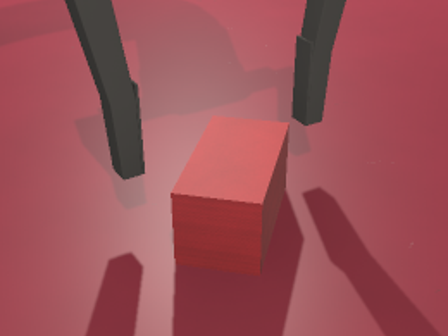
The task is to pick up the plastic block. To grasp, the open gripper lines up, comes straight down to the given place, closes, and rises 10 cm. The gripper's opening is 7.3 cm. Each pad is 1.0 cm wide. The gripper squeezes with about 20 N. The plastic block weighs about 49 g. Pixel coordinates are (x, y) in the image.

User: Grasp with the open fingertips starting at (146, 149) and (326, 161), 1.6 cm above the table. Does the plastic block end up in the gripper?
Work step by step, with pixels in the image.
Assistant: Way in: clear.
The fingers overlap it by 1.4 cm from their tips.
Width at the pads: 3.0 cm
Once gripped, the pads press on it head-on.
Weight: about 49 g
Center of mass: (234, 190), 2.6 cm horizontally from the middle of where it's gripped
The pads can hold that.
Answer: Yes
